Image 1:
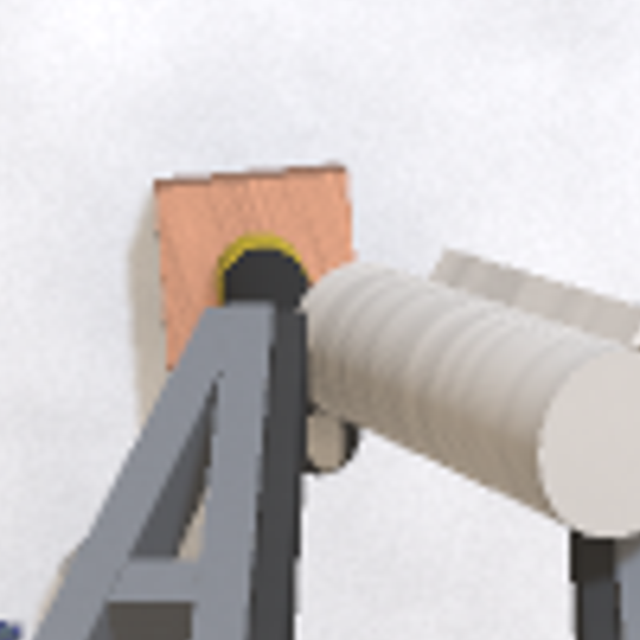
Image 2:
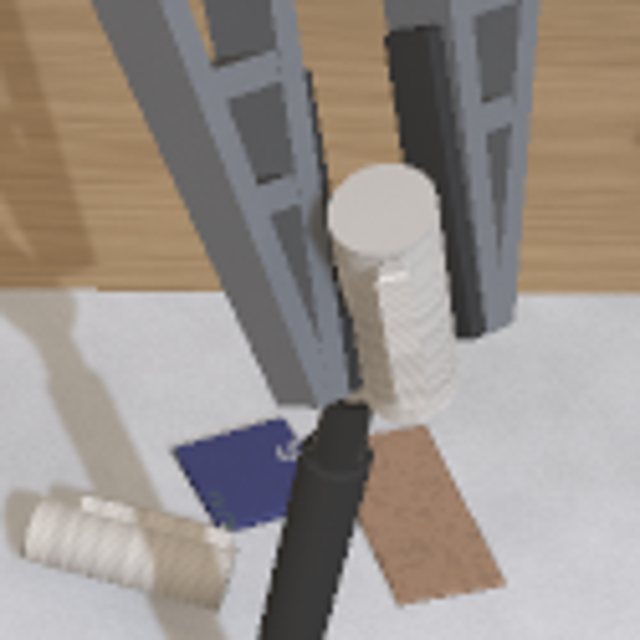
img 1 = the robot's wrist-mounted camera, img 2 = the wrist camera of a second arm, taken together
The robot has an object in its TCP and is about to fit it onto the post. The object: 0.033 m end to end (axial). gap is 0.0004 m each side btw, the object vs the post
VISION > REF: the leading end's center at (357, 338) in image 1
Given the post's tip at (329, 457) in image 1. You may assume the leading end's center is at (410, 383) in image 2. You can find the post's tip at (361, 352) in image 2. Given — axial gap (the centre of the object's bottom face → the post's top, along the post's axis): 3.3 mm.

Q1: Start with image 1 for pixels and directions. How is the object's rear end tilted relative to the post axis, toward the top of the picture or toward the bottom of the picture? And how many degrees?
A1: down, 1°

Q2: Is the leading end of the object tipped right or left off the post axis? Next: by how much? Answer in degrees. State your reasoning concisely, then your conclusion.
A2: Leading end at (357, 338)
30 mm back along its center line: (591, 432)
If it were straight, that would be at (413, 438)
The difference has a component of 183.9 px right
At about 17.16 px/mm, that's 183.9 / 17.16 = 10.7 mm
Its rear end leans asin(10.7 / 30) = 21° that way, so its leading end points left
Answer: left, 21°

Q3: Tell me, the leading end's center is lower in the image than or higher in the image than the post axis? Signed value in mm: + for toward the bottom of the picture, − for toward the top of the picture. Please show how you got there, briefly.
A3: Leading end at (357, 338), post at (329, 457)
Gap along the axis ≈ 3.3 mm
Pushed straight on, it lands at (352, 329)
Its miss has a component of 127.1 px toward the top of the picture
Scale that way ≈ 13.98 px/mm
Offset = 127.1 / 13.98 = 9.1 mm
Answer: -9.1
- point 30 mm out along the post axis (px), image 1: (377, 581)
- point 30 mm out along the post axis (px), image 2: (413, 145)
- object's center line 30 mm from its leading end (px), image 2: (384, 226)
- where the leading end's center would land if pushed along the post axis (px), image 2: (404, 403)

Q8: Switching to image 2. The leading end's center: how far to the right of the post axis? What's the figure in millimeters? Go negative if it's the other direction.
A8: 6.3

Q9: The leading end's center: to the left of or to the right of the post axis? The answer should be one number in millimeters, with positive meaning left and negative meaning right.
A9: -6.3
